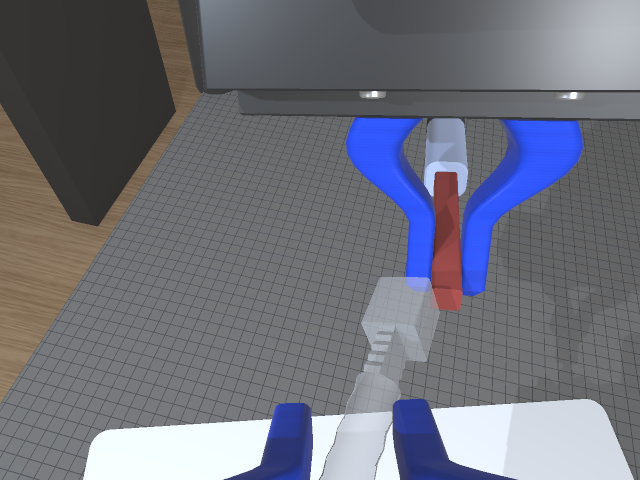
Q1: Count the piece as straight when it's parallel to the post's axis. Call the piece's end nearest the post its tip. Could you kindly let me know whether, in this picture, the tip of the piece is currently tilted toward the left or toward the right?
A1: The tip is tilted toward the right.

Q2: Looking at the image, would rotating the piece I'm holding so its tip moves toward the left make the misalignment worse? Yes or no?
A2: No

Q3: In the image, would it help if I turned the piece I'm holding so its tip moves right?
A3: No

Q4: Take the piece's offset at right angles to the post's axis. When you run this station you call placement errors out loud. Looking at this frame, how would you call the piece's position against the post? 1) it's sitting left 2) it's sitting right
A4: 1

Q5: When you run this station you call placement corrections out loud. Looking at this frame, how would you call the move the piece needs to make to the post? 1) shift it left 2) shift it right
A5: 2

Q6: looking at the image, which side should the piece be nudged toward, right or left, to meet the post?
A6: right

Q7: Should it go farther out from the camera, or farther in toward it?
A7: Farther out from the camera, 7.3 mm.

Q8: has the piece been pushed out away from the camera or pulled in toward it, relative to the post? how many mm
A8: pulled in toward the camera, 7.3 mm

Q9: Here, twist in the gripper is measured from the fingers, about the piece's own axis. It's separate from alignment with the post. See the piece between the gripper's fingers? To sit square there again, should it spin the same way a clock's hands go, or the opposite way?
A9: It should spin the same way as a clock's hands, by 17°.

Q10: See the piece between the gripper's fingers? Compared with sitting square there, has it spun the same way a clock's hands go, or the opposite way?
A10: It has spun the opposite way to a clock's hands, by 17°.

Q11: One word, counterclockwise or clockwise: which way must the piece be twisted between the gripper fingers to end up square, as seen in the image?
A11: clockwise

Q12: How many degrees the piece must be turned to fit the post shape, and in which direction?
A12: 16° clockwise

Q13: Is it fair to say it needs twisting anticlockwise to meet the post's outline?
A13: No

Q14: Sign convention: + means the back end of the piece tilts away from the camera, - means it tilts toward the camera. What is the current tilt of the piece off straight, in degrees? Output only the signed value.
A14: +3

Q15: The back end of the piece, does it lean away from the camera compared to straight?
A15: Yes

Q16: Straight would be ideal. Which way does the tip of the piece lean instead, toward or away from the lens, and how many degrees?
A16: Toward the lens, 3°
